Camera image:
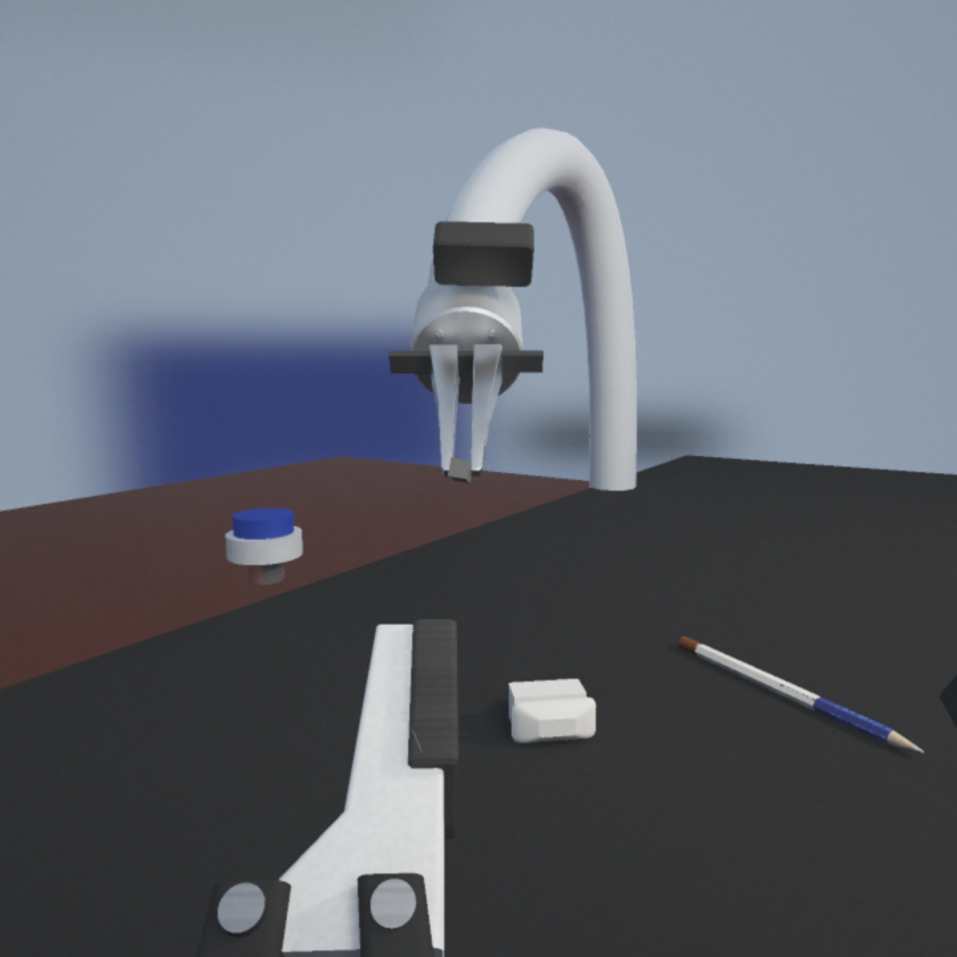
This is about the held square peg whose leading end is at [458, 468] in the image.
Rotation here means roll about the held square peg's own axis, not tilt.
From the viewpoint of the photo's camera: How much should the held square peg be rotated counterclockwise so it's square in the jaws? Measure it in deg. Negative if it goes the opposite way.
10
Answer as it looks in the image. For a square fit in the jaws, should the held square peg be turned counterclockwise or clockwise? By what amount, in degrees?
counterclockwise, 10°
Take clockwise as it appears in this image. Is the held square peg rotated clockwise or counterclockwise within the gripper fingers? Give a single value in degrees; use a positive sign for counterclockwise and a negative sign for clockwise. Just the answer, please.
-10
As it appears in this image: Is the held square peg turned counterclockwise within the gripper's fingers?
no
